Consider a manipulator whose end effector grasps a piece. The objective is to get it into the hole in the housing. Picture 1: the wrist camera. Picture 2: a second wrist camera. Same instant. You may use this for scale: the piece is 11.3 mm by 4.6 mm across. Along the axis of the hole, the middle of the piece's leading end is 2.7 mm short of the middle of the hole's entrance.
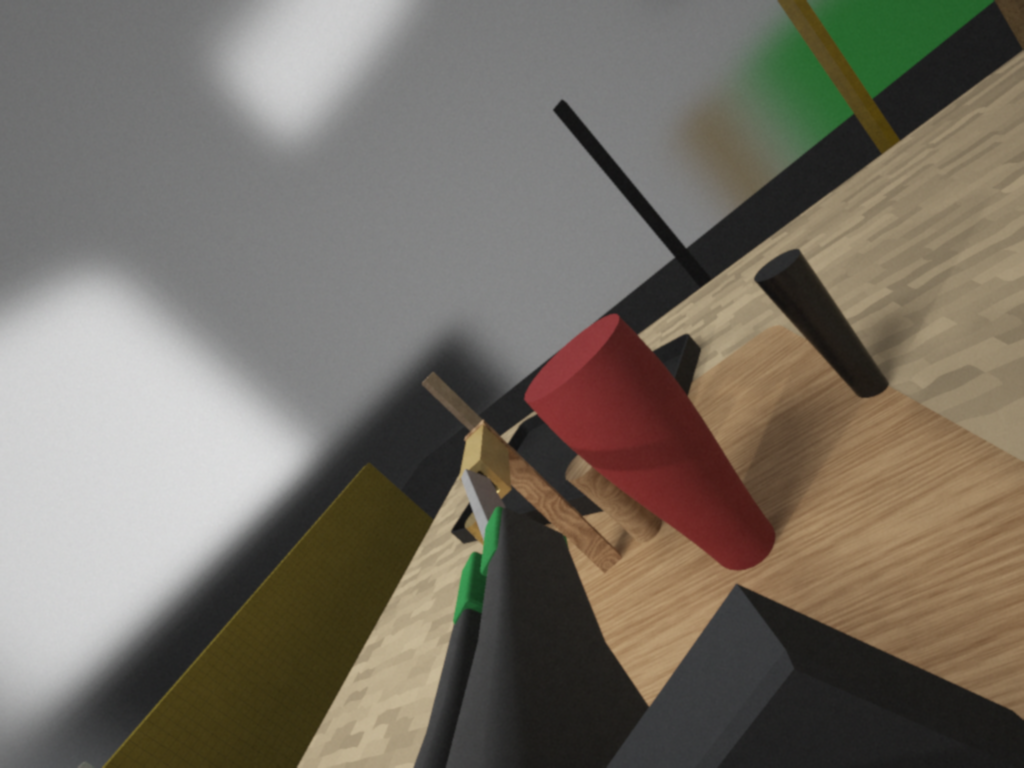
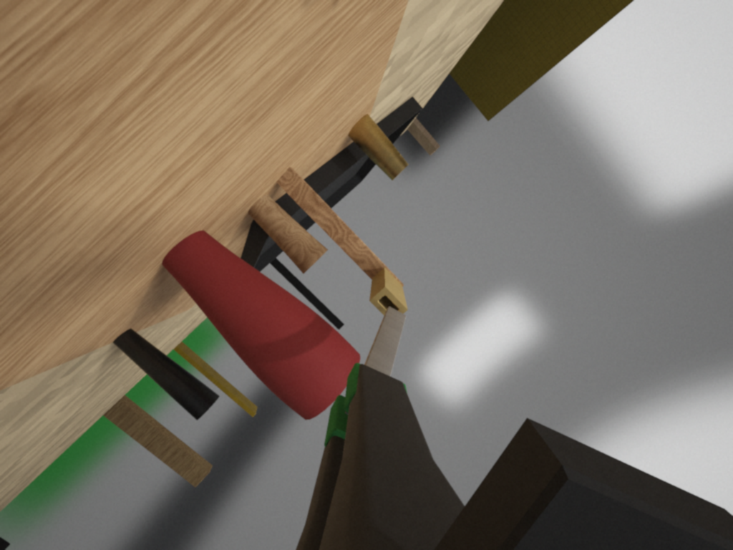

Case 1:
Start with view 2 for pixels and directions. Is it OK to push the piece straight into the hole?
No. Tilt the piece's rear end 11.4° to the right and 4.3° toward the viewer, pivoting on its tip. Twist it 19.8° clockwise, as seen from its rear end. Move the piece 3.7 mm to the left and 4.4 mm toward the viewer. Then slide it straight in.

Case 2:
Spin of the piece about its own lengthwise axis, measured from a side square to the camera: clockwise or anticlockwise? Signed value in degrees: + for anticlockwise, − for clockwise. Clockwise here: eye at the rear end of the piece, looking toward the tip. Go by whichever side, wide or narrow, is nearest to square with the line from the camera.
-11.1
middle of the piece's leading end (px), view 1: [475, 478]
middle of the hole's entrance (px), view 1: [485, 484]
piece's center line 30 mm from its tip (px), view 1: [487, 504]
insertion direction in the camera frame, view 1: [-0.04, -0.21, 0.98]
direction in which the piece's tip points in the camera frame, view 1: [-0.23, -0.11, 0.97]
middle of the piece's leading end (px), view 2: [395, 313]
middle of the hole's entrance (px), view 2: [388, 305]
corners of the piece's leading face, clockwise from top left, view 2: [389, 305], [406, 315], [402, 321], [385, 312]
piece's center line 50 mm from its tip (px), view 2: [378, 366]
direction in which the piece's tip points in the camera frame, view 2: [0.23, -0.33, 0.91]
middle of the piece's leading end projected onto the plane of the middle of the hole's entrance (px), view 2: [395, 312]
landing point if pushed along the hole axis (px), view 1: [475, 475]

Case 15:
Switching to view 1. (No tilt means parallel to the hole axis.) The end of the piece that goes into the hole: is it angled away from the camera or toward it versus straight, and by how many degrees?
Away from the camera, 6.5°

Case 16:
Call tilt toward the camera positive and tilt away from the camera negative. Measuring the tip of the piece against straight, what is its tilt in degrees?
-6.5°

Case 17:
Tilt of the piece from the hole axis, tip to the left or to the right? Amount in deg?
left, 10.3°

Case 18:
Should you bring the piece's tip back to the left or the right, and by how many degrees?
The right, 10.3°
